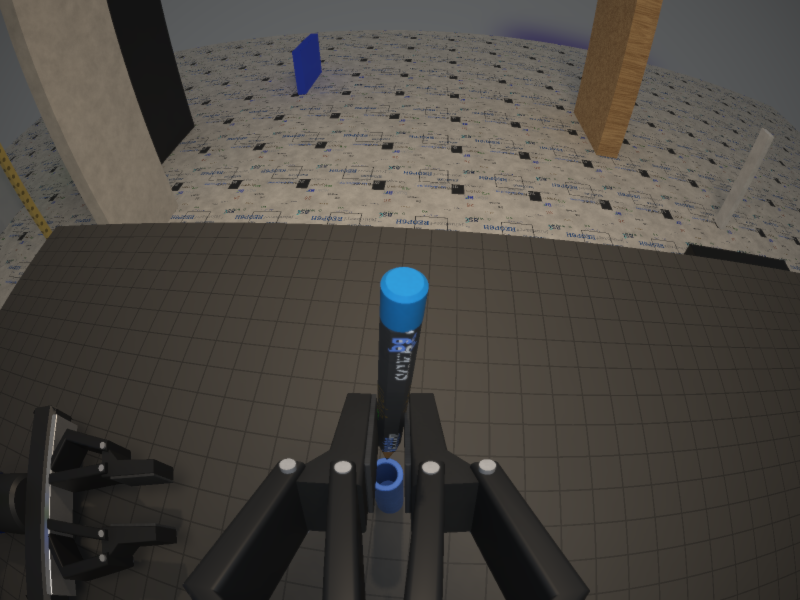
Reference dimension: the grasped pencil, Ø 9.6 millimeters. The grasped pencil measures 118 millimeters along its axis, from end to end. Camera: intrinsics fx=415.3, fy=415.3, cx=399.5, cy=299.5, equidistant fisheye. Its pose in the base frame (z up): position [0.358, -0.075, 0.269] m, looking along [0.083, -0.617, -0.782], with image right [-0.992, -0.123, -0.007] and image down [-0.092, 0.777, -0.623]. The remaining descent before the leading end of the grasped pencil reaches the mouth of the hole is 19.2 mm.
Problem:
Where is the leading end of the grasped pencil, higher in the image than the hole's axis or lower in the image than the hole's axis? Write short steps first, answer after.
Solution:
Leading end at x=387, y=458, hole at x=385, y=474
Gap along the axis ≈ 19.2 mm
Pushed straight in, it lands at x=388, y=469
Its miss has a component of 4.4 px up in the image
Scale that way ≈ 1.95 px/mm
Offset = 4.4 / 1.95 = 2.3 mm
Answer: higher
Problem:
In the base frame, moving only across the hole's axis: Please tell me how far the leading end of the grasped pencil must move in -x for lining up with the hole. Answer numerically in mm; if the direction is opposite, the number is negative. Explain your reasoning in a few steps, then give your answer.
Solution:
Move right ≈ -1.3 mm, along [-0.99, -0.12, 0.00]
Move down in the image ≈ 2.3 mm, along [-0.12, 0.99, 0.00]
x: -1.3 × -0.99 + 2.3 × -0.12 = 1.0 mm
Answer: -1.0
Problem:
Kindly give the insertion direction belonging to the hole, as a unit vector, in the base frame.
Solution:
[0.00, 0.00, -1.00]
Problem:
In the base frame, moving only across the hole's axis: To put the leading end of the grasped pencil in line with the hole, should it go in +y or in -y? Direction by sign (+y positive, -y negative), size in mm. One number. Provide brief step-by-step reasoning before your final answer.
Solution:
Move right ≈ -1.3 mm, along [-0.99, -0.12, 0.00]
Move down in the image ≈ 2.3 mm, along [-0.12, 0.99, 0.00]
y: -1.3 × -0.12 + 2.3 × 0.99 = 2.4 mm
Answer: 2.4
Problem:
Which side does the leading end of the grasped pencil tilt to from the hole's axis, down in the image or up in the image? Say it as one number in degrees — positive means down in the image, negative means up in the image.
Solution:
0
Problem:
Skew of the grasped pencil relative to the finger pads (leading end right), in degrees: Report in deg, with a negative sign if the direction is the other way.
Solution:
-4
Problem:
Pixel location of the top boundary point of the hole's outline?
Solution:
x=385, y=463
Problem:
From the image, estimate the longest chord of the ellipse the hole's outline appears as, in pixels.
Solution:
24 px
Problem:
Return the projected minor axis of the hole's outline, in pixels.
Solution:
22 px
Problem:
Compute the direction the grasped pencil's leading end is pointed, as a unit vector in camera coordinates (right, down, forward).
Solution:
[-0.06, 0.62, 0.78]
